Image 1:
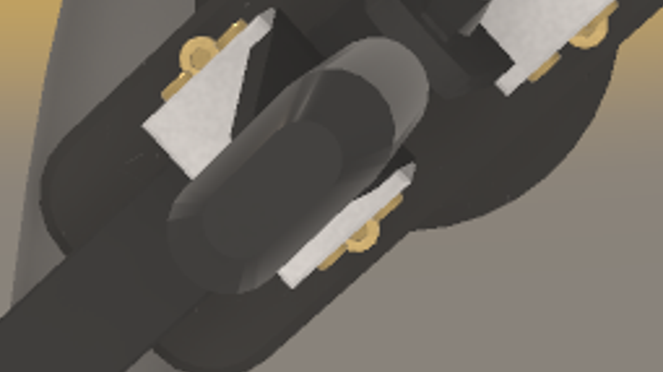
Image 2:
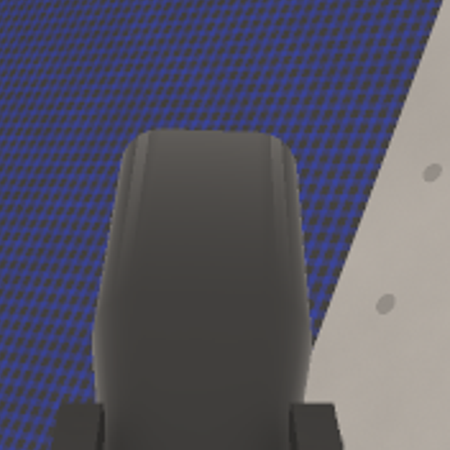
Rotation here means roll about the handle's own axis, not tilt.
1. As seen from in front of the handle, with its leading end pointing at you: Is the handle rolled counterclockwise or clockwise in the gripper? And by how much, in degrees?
Counterclockwise, 2°
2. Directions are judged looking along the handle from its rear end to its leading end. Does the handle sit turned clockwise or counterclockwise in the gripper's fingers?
Clockwise
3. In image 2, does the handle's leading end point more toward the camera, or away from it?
Away
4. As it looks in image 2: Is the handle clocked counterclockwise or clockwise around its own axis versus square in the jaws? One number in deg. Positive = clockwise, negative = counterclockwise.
2
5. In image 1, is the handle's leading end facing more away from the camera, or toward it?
Toward
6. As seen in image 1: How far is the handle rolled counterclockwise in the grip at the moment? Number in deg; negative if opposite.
2
